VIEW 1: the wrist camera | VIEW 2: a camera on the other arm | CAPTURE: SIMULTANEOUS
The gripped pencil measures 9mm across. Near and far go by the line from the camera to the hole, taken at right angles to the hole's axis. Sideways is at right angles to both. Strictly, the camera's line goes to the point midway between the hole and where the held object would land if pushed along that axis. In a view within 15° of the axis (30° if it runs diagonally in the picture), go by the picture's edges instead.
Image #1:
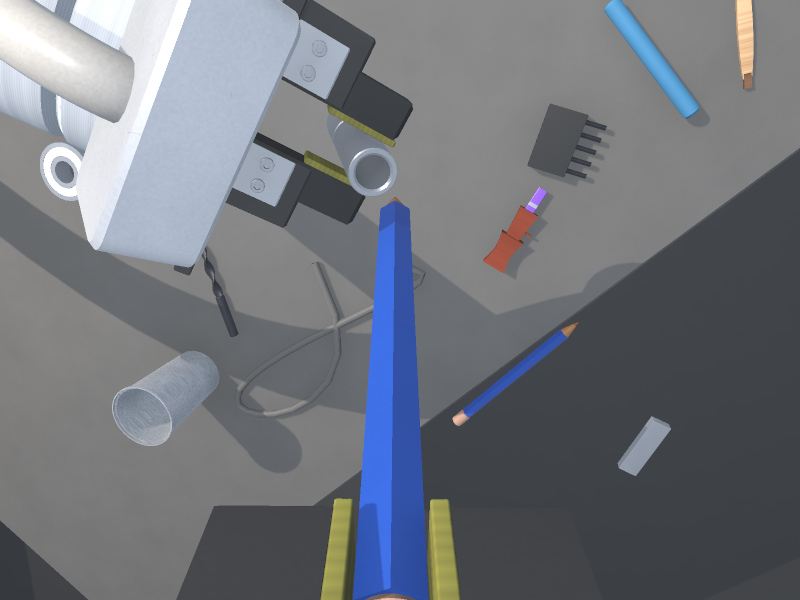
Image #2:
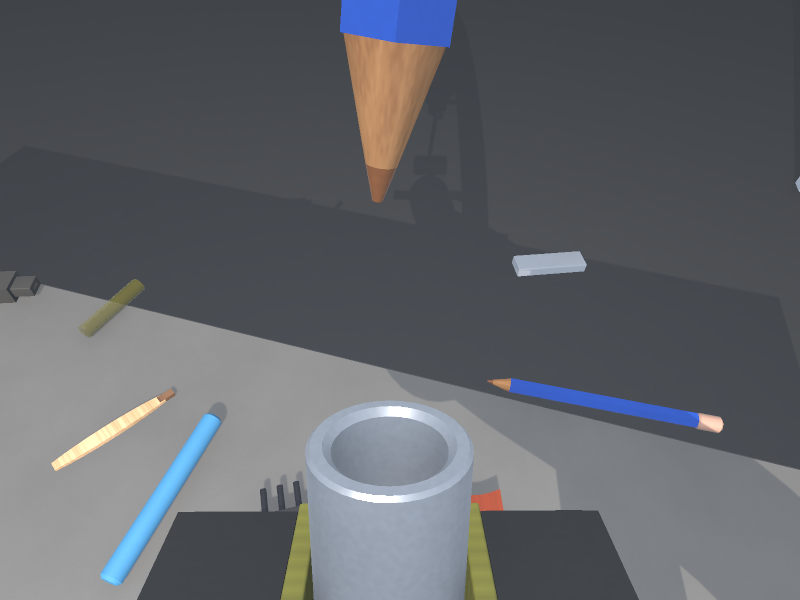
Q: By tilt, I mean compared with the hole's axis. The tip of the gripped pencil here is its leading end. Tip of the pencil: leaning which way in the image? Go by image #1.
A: Right
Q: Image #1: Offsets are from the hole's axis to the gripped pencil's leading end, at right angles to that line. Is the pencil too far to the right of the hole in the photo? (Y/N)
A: Y
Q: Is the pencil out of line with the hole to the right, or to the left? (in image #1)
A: right
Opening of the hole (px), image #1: (373, 173)
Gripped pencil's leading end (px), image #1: (395, 198)
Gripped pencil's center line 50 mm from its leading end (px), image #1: (394, 287)
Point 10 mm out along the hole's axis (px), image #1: (379, 183)
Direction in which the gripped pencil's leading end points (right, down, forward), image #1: [0.00, -0.54, 0.84]
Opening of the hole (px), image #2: (389, 441)
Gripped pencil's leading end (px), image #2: (377, 200)
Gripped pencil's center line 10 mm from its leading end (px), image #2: (390, 77)
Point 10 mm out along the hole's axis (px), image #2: (390, 348)
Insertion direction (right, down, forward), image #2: [-0.01, 0.94, 0.34]
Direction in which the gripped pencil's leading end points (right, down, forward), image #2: [-0.13, 0.86, 0.50]
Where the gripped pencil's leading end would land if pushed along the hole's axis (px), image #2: (378, 430)
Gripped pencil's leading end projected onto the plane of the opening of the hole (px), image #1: (379, 172)
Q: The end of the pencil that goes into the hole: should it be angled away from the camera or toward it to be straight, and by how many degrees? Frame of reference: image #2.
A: Toward the camera, 11°
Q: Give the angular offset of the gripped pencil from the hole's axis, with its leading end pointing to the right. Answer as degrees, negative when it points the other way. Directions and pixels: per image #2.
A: -6
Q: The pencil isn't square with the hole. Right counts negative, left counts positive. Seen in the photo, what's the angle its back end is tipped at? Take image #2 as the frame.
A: -6°
